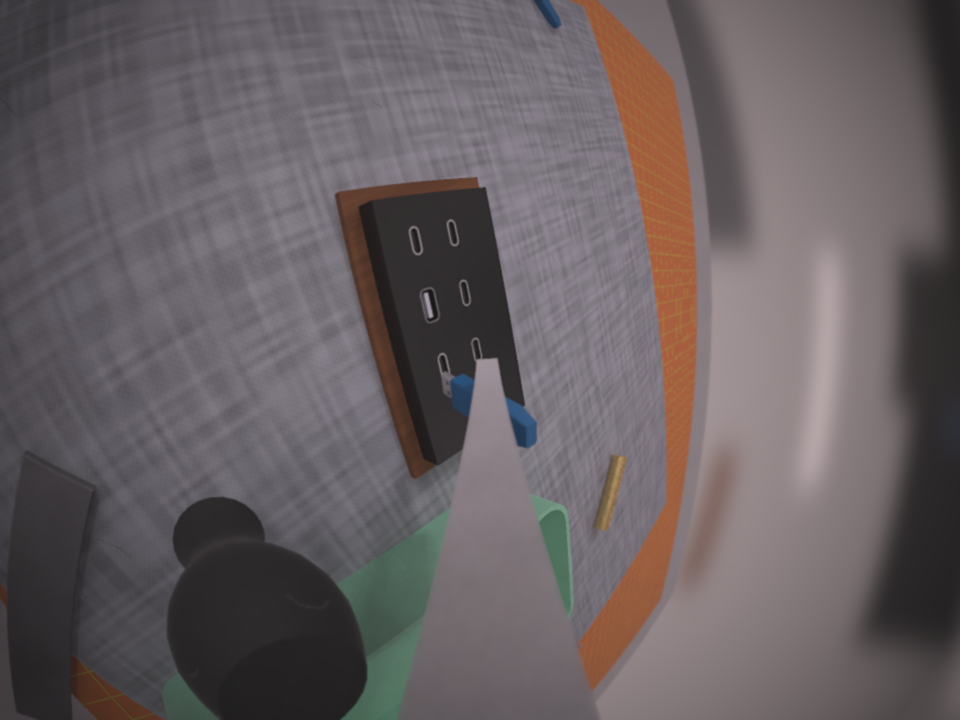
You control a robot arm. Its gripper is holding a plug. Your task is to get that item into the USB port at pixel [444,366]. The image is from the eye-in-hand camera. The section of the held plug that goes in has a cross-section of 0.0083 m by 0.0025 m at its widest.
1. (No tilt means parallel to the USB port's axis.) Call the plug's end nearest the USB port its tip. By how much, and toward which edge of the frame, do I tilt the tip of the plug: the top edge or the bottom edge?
13° toward the bottom edge
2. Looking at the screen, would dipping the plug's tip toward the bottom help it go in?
Yes
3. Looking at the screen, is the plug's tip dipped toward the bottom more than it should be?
No
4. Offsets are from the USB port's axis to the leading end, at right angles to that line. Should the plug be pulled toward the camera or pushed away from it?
pushed
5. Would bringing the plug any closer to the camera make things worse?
Yes
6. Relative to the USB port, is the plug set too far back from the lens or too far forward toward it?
Too far forward toward the lens, 8 mm.
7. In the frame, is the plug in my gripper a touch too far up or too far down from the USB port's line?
down
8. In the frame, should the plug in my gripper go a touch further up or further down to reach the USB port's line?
up
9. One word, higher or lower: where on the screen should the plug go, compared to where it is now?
higher
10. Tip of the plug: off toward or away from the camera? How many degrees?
Away, 2°
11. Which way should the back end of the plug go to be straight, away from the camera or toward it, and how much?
Away from the camera, 2 degrees.
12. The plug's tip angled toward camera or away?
away
